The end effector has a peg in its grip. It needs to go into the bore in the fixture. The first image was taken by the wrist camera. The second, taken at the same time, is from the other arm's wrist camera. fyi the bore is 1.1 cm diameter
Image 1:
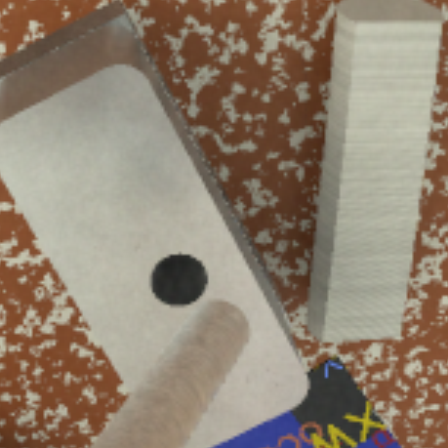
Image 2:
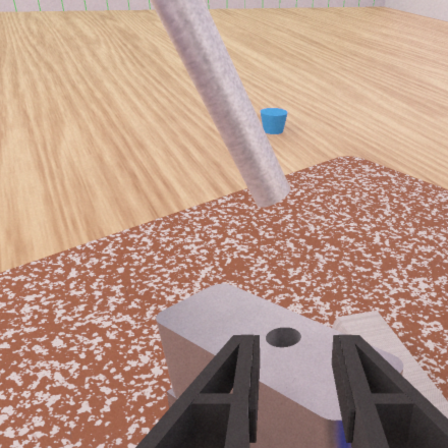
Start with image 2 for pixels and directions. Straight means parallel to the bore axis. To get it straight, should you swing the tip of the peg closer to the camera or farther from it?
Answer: closer
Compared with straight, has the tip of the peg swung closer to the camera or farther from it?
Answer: farther
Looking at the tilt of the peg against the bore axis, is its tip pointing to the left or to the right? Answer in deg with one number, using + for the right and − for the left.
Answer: 21
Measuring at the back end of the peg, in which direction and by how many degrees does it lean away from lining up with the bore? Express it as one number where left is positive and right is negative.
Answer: +21°
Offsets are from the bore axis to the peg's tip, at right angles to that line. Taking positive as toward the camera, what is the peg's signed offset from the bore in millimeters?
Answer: -9.5 mm
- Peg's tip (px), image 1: (218, 329)
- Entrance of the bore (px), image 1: (179, 280)
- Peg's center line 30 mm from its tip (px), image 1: (162, 412)
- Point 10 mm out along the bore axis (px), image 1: (183, 302)
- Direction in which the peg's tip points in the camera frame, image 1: [0.33, -0.20, 0.92]
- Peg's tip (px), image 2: (273, 196)
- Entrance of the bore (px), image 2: (283, 337)
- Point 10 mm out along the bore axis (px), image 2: (281, 309)
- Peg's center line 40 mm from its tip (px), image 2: (199, 45)
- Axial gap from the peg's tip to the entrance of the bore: 40.6 mm
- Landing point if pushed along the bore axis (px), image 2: (281, 320)
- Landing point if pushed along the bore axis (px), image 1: (193, 236)
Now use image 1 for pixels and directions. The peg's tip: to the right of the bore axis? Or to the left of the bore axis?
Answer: Right
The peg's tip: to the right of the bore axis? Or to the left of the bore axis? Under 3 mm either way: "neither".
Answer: Right
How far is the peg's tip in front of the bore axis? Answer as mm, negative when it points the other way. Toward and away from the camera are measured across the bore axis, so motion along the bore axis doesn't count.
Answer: 8.2
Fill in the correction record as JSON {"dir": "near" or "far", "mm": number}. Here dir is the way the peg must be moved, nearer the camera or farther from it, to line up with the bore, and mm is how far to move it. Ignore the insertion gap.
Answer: {"dir": "far", "mm": 8.2}
